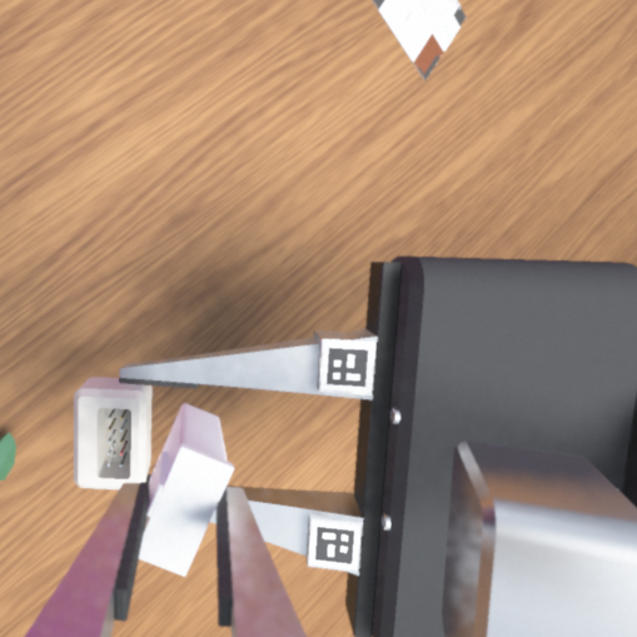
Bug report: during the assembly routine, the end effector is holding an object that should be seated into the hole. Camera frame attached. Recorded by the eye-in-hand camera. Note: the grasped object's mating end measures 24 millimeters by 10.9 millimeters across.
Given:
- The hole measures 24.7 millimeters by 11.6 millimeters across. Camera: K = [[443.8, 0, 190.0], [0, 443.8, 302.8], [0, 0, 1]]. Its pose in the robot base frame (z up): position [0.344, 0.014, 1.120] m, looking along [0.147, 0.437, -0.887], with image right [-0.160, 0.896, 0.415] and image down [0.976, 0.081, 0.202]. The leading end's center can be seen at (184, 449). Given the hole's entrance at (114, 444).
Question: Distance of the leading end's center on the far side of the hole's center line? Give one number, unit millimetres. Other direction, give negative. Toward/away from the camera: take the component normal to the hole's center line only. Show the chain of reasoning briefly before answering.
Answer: Leading end at (184, 449), hole at (114, 444)
Gap along the axis ≈ 27.1 mm
Pushed straight in, it lands at (188, 413)
Its miss has a component of 52.1 px toward the camera
Scale that way ≈ 2.87 px/mm
Offset = 52.1 / 2.87 = 18.2 mm
Final answer: -18.2
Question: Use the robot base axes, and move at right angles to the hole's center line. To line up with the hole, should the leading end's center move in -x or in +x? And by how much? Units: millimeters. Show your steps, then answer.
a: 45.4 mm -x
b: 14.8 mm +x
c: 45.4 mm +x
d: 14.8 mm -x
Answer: Move right ≈ -20.6 mm, along [0.15, 0.88, 0.46]
Move away from the camera ≈ 18.1 mm, along [0.99, -0.15, -0.04]
x: -20.6 × 0.15 + 18.1 × 0.99 = 14.8 mm
Final answer: b
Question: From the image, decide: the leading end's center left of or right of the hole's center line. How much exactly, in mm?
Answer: right, 20.6 mm
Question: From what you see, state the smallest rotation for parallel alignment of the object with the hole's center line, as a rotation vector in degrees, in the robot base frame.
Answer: [2, 0, 0]
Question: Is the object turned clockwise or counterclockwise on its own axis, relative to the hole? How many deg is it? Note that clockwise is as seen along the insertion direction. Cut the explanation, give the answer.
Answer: clockwise, 21°
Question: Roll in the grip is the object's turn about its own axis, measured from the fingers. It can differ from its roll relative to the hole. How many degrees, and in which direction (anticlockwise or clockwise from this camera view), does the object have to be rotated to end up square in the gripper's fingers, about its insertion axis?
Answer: 21°, anticlockwise
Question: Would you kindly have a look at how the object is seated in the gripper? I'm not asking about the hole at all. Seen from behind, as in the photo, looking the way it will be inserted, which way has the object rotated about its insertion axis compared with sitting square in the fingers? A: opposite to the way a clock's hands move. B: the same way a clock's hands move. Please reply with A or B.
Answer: B
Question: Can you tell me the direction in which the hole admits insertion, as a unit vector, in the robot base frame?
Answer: [0.03, 0.46, -0.89]
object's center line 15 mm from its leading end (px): (183, 477)
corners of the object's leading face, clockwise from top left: (183, 402), (220, 417), (185, 495), (149, 480)
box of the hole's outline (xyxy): [96, 407, 131, 479]
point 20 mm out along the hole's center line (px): (99, 473)
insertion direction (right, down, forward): [0.04, -0.11, 0.99]
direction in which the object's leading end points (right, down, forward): [-0.01, -0.11, 0.99]
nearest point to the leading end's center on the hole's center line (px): (93, 486)
